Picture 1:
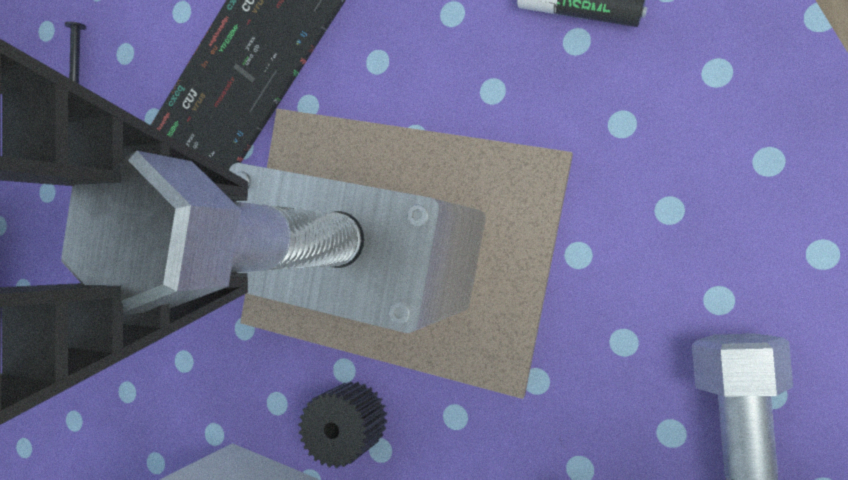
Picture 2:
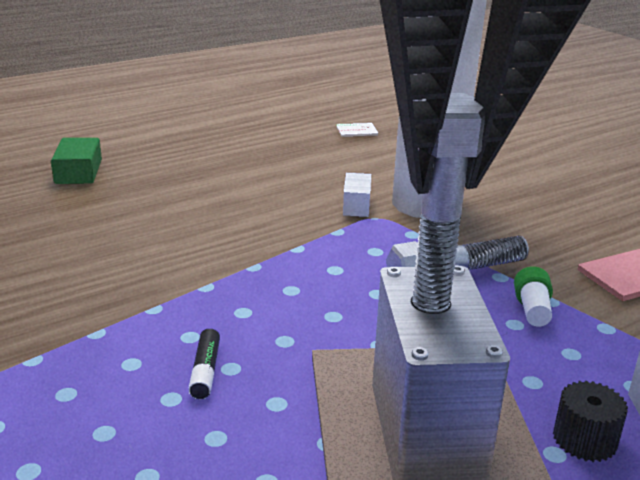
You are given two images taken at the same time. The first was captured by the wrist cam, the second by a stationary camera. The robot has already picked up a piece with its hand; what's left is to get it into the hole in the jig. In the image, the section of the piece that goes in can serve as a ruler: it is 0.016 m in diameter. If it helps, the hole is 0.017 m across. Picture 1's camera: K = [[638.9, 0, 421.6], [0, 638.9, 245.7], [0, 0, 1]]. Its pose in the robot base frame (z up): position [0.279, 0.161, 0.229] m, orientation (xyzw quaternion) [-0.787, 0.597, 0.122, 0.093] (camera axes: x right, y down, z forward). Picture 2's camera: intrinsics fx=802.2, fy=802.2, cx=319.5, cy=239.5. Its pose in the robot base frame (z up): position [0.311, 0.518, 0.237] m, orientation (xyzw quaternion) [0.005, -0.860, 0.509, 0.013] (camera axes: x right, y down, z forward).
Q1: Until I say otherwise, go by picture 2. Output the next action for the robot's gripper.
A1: It's lined up and straight, so push it straight in.
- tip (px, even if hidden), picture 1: (337, 239)
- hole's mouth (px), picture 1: (337, 239)
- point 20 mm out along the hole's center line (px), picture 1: (305, 238)
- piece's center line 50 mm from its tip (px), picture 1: (239, 237)
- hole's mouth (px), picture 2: (430, 302)
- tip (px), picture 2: (430, 302)
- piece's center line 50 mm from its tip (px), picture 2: (443, 192)
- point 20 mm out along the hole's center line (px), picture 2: (435, 260)
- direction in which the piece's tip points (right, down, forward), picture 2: [-0.03, 0.88, 0.48]
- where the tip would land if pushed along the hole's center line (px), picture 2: (430, 302)
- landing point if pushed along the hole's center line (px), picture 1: (337, 239)
